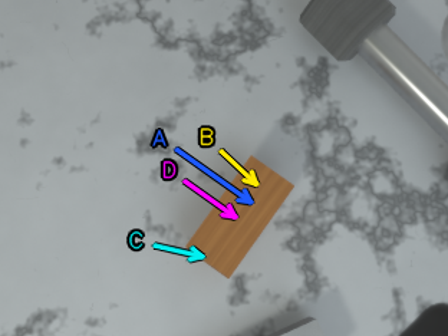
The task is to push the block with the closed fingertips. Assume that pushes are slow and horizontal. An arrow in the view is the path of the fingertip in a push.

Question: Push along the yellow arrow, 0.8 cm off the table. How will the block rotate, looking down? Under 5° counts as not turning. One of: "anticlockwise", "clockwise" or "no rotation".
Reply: clockwise
